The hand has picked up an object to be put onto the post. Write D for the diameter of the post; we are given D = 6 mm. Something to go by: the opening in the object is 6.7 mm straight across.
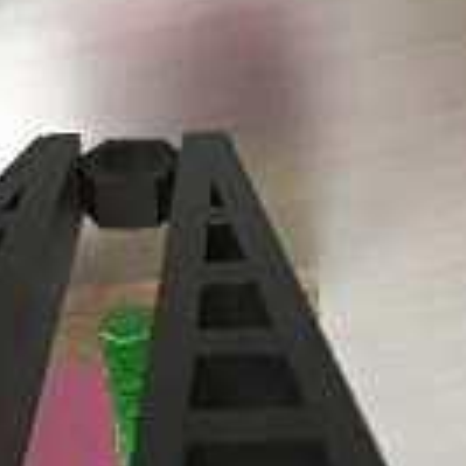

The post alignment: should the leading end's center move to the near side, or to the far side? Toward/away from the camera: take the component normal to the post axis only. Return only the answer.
near side
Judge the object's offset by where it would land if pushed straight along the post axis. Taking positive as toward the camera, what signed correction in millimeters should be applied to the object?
+7.8 mm
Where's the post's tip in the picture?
(129, 321)
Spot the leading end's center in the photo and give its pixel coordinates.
(133, 206)
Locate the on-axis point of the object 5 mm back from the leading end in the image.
(130, 160)
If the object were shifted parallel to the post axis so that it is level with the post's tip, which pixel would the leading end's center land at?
(143, 277)
